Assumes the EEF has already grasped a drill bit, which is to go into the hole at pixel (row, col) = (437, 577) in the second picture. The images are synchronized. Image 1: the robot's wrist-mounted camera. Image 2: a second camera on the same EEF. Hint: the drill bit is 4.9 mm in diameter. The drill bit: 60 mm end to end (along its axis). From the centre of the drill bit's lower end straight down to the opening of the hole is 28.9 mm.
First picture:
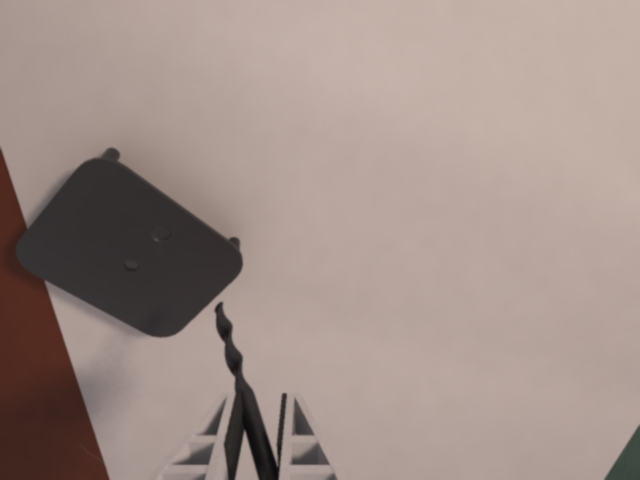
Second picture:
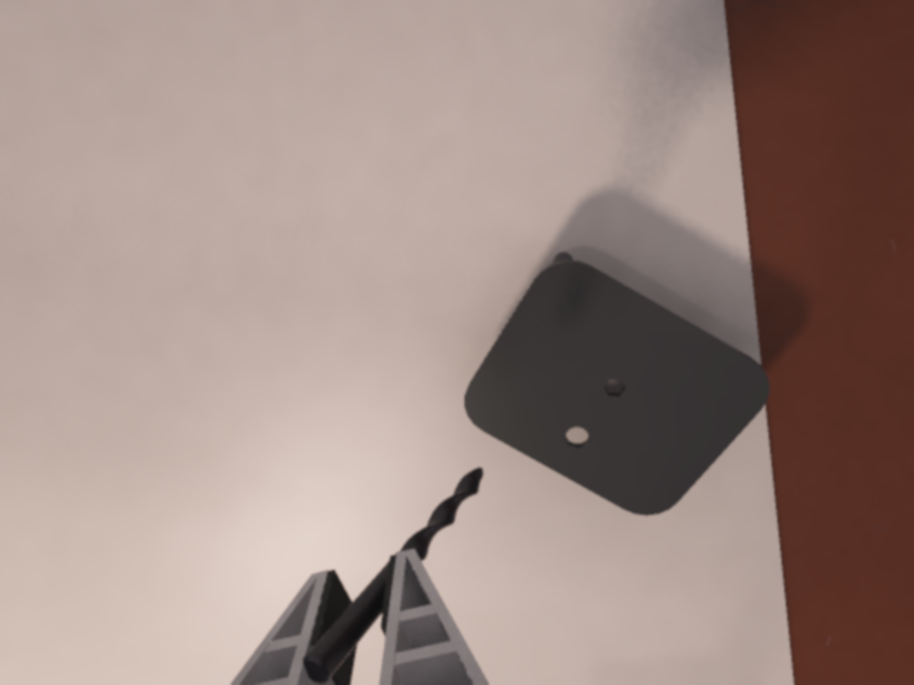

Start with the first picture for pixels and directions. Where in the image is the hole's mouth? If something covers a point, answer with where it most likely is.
(161, 233)
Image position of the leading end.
(218, 307)
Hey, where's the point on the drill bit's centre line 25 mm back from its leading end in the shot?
(237, 371)
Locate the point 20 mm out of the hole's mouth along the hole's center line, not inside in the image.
(150, 265)
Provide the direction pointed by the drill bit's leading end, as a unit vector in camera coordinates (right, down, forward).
[-0.38, -0.59, 0.72]
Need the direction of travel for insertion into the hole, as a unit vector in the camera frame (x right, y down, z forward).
[-0.15, -0.50, 0.85]
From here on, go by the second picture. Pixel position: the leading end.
(478, 475)
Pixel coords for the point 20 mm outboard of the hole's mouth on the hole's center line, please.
(577, 481)
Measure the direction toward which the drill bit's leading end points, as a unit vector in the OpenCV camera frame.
[0.43, -0.29, 0.86]
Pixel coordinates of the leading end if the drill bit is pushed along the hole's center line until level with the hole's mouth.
(493, 413)
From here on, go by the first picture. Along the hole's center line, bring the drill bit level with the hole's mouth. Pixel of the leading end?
(222, 257)
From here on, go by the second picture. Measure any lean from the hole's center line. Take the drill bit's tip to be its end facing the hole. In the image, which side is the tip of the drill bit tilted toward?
Right
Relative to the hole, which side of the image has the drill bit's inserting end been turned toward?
Right
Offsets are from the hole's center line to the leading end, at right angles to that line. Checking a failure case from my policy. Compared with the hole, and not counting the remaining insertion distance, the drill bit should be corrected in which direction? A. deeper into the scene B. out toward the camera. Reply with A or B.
A
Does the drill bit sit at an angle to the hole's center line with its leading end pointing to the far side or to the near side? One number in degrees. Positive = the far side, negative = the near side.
3
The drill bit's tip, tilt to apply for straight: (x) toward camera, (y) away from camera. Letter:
x
